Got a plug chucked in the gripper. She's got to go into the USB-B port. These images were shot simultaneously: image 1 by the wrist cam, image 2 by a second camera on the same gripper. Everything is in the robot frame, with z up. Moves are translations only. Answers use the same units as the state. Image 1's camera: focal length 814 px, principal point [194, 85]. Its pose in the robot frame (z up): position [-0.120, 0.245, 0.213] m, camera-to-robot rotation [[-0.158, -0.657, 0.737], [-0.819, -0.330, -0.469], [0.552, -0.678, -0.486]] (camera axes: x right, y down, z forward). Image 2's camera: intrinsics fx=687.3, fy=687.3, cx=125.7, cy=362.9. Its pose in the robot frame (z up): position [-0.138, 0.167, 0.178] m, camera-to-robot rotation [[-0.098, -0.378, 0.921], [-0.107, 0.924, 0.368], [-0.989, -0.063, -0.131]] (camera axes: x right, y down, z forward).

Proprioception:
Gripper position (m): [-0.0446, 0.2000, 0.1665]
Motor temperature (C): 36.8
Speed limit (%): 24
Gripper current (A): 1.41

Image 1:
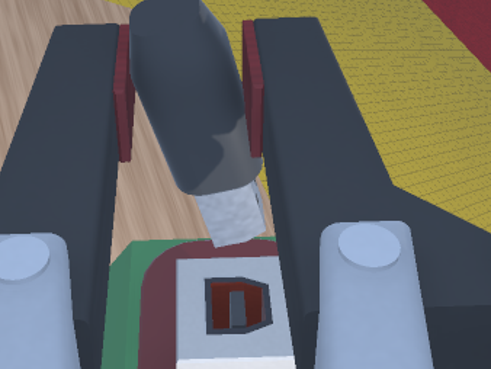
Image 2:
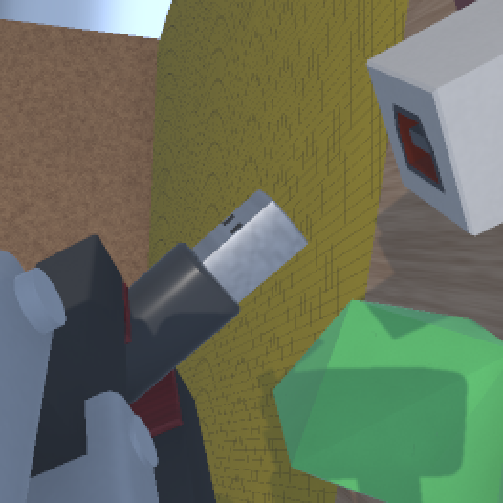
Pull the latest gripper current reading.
1.41 A
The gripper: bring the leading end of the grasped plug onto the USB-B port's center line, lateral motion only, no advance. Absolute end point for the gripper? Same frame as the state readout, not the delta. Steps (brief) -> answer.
Now at [-0.0446, 0.2000, 0.1665]
Move by [-0.0001, 0.0000, 0.0000]
x: -0.0446 - 0.0001 = -0.0447
y: 0.2000 + 0.0000 = 0.2000
z: 0.1665 + 0.0000 = 0.1665
Answer: [-0.0447, 0.2000, 0.1665]
